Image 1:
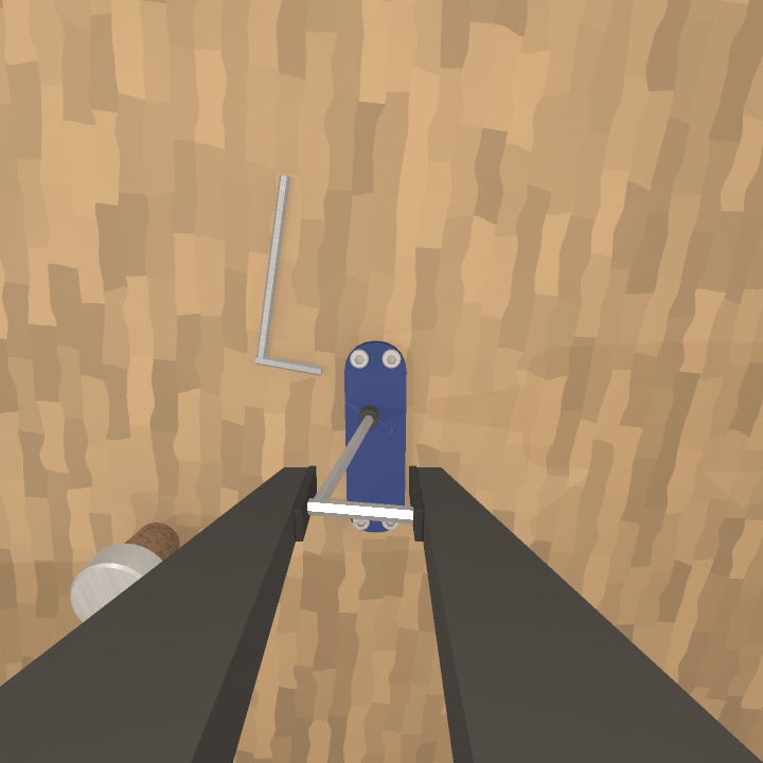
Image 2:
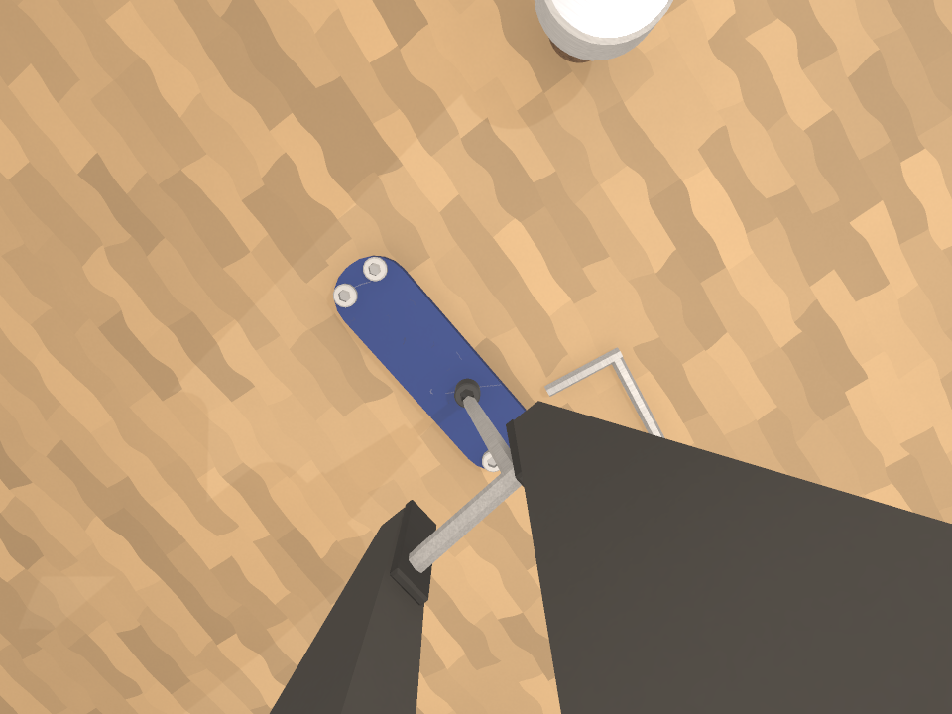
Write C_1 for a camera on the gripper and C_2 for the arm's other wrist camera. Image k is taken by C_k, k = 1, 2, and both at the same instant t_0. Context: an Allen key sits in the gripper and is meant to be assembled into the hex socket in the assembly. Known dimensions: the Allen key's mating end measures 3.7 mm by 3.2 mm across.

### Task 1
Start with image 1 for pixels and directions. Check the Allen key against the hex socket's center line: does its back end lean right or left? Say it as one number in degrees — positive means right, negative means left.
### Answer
-10

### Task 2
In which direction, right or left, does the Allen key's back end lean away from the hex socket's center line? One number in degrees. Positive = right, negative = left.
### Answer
-10

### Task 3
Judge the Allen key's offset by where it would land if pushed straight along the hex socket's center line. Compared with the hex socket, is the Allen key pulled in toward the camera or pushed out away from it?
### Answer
Pulled in

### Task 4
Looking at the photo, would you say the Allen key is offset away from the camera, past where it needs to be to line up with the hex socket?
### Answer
No
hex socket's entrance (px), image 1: (368, 419)
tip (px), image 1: (368, 419)
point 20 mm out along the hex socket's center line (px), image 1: (367, 440)
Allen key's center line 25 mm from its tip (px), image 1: (353, 445)
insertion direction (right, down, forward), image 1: [-0.01, -0.26, 0.97]
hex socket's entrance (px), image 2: (467, 395)
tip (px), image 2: (469, 401)
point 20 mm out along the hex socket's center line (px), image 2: (465, 419)
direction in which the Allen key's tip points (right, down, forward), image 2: [-0.12, -0.11, 0.99]
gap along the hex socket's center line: 3 mm
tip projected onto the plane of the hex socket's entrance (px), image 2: (469, 398)
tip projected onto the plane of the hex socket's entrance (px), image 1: (368, 416)

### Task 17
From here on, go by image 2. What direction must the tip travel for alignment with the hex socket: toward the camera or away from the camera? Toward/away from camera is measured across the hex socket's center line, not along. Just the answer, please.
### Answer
toward

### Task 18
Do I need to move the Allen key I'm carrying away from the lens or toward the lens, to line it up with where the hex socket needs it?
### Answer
I need to move it toward the lens.
